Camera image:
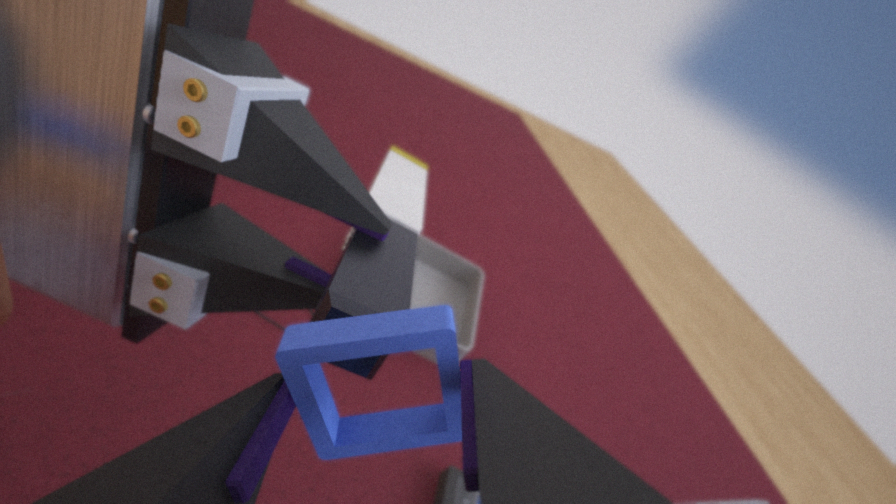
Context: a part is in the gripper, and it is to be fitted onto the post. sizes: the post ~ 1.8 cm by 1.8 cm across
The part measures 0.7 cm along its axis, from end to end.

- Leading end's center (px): (382, 372)
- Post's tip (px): (349, 344)
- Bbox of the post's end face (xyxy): [305, 306, 394, 378]
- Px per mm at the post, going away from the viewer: 3.7
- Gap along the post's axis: 6.3 mm
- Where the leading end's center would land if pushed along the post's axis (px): (386, 351)
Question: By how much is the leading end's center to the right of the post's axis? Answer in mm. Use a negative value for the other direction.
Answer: 7.8
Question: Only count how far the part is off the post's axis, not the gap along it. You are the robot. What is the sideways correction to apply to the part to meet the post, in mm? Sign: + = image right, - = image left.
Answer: -7.8 mm
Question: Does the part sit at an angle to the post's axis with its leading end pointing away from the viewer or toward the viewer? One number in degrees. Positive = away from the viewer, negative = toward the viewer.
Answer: -2
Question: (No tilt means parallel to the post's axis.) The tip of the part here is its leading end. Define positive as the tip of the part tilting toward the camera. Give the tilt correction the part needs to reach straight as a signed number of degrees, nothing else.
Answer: -2
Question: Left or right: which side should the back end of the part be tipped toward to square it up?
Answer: Left
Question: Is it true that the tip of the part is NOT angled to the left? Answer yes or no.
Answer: no
